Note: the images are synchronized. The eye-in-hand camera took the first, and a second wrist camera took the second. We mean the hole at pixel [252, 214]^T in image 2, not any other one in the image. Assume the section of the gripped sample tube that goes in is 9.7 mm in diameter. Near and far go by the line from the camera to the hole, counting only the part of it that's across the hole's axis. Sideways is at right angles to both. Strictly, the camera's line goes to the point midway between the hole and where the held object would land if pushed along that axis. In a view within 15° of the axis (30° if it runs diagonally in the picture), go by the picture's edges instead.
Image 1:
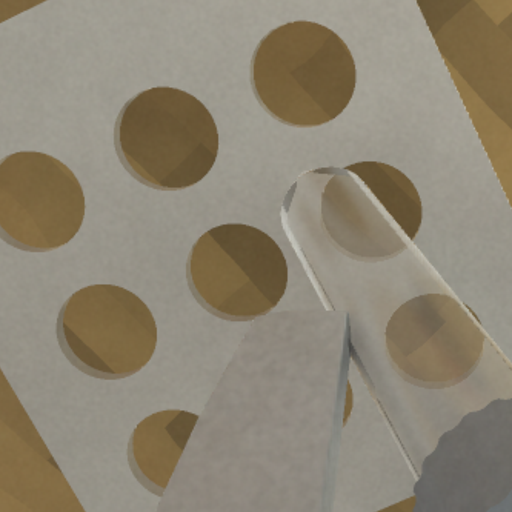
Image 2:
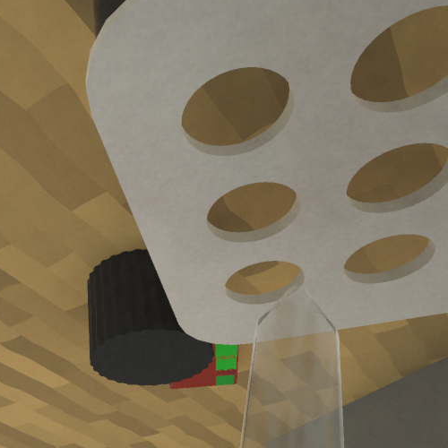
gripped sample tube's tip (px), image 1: (307, 180)
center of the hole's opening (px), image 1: (370, 212)
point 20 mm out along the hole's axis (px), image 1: (351, 255)
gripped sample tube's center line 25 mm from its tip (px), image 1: (373, 280)
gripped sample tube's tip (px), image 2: (297, 292)
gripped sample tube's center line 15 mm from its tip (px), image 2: (294, 372)
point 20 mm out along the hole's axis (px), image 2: (293, 338)
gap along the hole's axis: 9.3 mm
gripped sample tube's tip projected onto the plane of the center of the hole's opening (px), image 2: (279, 241)
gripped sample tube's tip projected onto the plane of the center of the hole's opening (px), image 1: (320, 166)
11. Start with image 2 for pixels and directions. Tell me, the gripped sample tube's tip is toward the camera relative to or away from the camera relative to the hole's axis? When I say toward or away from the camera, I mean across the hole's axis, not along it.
away
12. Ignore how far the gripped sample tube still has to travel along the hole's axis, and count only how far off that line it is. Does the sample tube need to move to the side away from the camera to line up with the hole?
No
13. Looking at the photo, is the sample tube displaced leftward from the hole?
No
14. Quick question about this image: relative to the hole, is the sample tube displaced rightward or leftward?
It's displaced rightward.
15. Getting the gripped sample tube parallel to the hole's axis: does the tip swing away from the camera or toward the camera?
toward
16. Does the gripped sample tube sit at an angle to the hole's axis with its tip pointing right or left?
right
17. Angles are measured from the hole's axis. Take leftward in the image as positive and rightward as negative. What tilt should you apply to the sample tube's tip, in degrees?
13.2°
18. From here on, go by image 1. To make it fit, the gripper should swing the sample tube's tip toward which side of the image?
Right
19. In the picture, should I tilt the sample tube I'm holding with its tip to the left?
No
